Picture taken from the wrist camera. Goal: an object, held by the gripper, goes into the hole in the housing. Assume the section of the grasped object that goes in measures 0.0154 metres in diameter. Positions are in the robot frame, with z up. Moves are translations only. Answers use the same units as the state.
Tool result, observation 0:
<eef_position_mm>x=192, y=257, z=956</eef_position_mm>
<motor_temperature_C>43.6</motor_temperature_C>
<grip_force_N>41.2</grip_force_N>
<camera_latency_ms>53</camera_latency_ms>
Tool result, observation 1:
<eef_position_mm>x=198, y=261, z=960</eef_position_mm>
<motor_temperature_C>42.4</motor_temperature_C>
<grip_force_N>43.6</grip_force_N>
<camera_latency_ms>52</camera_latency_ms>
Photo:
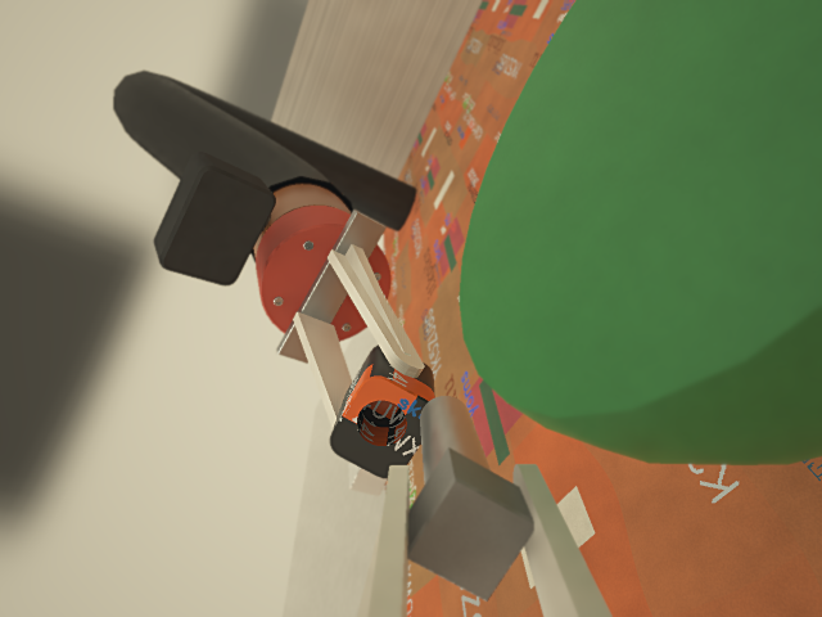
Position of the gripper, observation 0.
x=192, y=257, z=956
